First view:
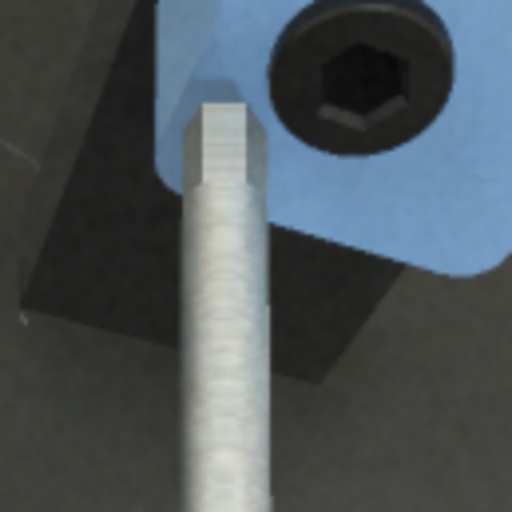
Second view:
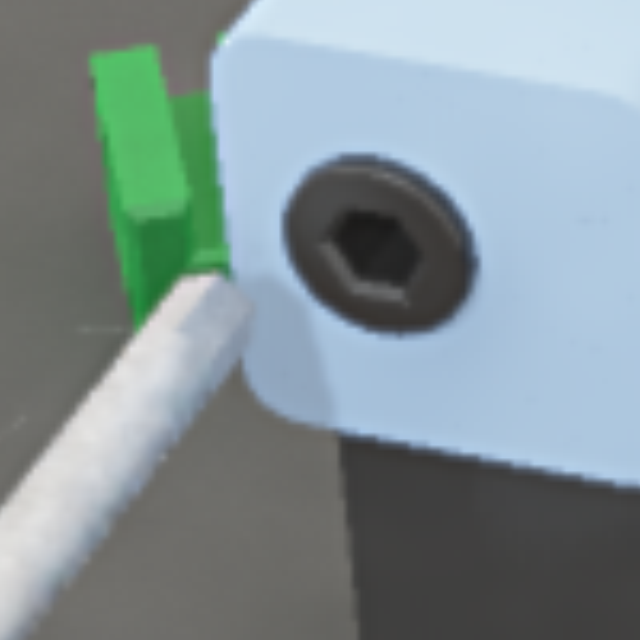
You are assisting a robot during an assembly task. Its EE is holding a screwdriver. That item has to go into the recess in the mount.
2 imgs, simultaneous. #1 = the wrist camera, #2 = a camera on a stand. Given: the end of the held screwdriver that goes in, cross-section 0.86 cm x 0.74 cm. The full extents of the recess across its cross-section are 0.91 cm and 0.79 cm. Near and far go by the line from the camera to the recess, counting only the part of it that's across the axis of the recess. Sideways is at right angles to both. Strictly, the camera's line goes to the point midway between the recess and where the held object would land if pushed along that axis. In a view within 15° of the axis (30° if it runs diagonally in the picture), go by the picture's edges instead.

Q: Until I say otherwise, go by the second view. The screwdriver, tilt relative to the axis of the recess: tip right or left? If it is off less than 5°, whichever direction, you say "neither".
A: neither
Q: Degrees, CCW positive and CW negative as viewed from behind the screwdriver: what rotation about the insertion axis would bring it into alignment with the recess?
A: -21.7°
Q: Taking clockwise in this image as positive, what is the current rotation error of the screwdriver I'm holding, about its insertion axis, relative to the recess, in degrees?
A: -21.7°
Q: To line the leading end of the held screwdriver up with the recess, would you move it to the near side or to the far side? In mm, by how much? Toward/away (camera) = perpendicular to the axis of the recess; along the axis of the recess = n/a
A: 11 mm to the near side
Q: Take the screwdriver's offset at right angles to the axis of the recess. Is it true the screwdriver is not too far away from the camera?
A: No
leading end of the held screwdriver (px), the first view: x=224, y=128
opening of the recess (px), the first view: x=361, y=87
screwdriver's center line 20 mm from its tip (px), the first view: x=224, y=298
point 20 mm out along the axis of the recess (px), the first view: x=365, y=253
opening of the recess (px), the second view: x=373, y=254
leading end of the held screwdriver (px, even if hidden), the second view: x=219, y=306
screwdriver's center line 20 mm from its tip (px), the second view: x=121, y=434
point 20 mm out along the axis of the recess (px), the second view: x=279, y=381
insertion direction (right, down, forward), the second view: [0.31, -0.45, 0.84]
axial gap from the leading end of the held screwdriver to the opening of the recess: 6 mm
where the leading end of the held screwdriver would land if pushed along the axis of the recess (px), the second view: x=246, y=271
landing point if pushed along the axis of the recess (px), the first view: x=224, y=82
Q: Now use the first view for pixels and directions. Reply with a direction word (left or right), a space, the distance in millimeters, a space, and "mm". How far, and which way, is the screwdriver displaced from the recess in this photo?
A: left 14 mm
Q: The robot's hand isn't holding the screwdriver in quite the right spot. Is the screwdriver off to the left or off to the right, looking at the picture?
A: It's off to the left.
